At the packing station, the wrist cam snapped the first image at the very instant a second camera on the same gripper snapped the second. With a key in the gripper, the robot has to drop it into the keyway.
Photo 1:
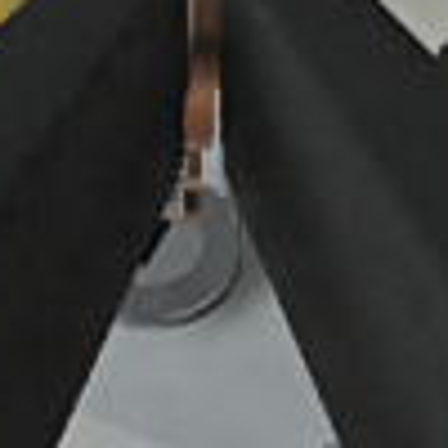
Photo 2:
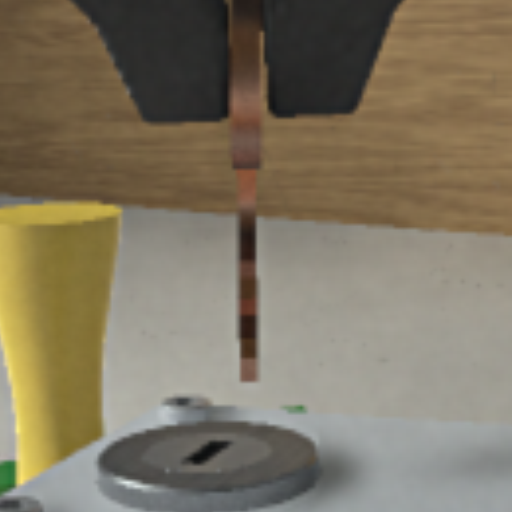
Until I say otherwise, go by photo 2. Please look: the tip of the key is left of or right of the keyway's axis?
Right
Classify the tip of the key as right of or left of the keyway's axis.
Right
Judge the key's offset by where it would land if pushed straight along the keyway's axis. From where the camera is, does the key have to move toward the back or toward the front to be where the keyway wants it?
back
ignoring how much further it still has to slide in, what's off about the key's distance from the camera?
it's too close
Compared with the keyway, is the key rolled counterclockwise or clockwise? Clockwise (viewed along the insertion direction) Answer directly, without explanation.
Counterclockwise
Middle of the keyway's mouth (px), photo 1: (150, 240)
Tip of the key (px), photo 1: (188, 216)
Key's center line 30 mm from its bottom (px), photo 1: (201, 52)
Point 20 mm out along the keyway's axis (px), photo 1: (149, 142)
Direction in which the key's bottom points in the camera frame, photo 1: [-0.06, 0.72, 0.69]
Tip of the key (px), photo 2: (249, 378)
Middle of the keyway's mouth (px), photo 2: (207, 452)
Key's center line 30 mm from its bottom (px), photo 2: (245, 82)
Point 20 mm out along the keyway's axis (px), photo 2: (197, 264)
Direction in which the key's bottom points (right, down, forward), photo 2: [0.00, 1.00, 0.06]
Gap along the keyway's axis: 8.4 mm
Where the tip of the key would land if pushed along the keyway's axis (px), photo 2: (252, 456)
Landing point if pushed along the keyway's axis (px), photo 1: (188, 255)
